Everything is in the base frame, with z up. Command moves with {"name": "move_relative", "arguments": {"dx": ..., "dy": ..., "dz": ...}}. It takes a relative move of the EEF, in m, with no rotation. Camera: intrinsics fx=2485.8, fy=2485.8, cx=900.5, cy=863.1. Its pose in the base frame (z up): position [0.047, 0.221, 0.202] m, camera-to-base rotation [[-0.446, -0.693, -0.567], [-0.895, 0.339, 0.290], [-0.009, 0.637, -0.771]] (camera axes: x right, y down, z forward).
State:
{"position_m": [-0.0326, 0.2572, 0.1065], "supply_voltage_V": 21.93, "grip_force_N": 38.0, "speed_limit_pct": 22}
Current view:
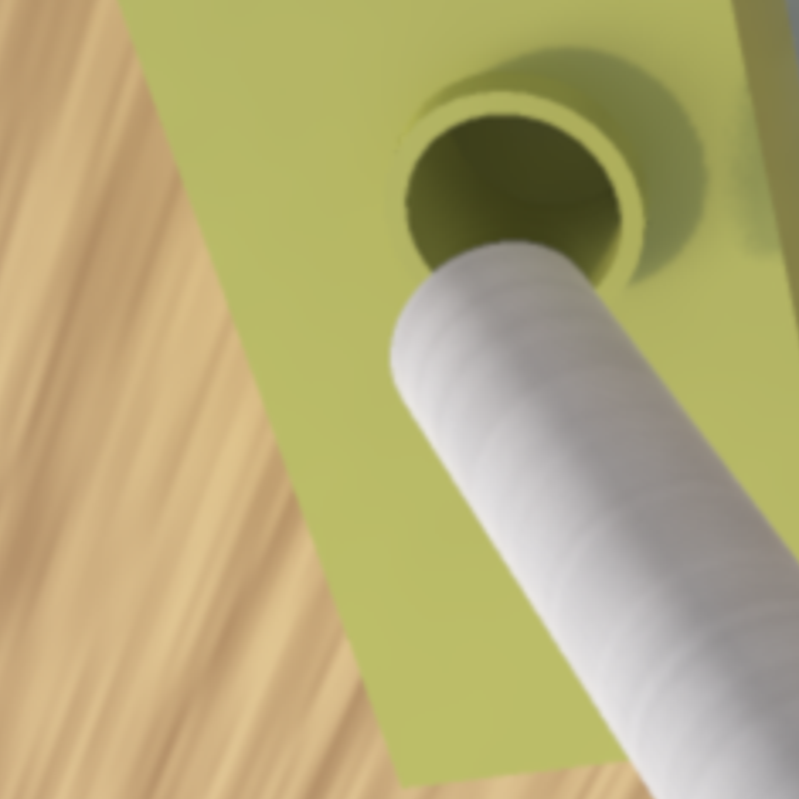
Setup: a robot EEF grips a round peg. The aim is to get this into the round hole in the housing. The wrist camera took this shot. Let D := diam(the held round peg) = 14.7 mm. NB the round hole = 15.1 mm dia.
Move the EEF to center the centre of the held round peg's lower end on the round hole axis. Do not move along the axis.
{"name": "move_relative", "arguments": {"dx": 0.0033, "dy": -0.0018, "dz": 0.0000}}
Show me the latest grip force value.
38.0 N
